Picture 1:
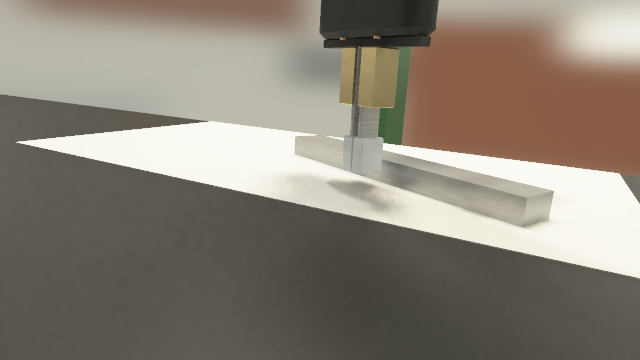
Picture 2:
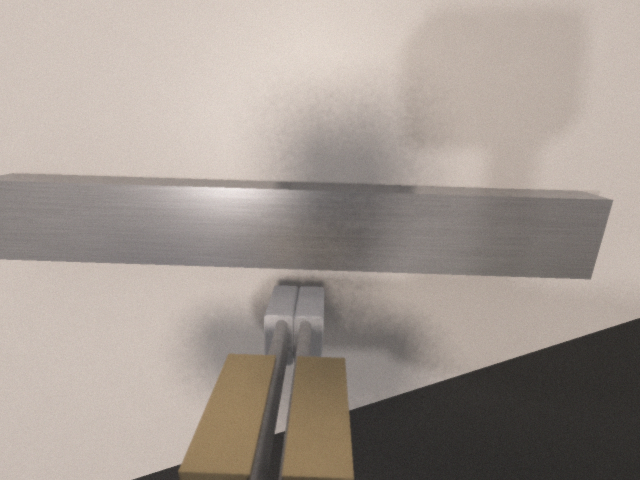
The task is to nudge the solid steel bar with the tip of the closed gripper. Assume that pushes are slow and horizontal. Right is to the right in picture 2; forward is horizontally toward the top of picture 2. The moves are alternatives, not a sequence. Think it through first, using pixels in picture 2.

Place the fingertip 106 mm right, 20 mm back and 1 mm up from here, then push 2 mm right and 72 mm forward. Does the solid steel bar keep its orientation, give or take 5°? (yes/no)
Center of mass: (292, 224)
Path: (539, 352) to (580, 190)
Looking along the push, its line passes 110 mm right of the center of mass.
Pushing on the right turns it counterclockwise.
Answer: no

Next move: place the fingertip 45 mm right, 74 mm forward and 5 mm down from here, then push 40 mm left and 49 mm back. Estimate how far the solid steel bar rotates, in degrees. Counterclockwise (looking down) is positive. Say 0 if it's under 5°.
Center of mass: (292, 224)
Path: (415, 129) to (310, 250)
Looking along the push, its line passes 13 mm left of the center of mass.
Pushing on the left turns it clockwise.
Answer: -14

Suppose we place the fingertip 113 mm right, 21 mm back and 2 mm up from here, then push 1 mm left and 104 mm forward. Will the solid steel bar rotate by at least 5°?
Center of mass: (292, 224)
Path: (555, 355) to (613, 103)
Looking along the push, its line passes 115 mm right of the center of mass.
Pushing on the right turns it counterclockwise.
Answer: Yes.
